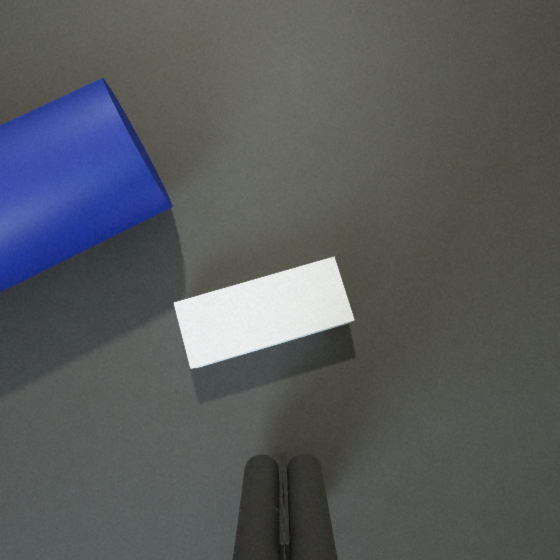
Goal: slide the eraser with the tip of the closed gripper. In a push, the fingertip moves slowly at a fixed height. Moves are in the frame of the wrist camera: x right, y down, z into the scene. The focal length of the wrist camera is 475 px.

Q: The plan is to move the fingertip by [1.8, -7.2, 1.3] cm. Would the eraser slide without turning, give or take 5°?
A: No
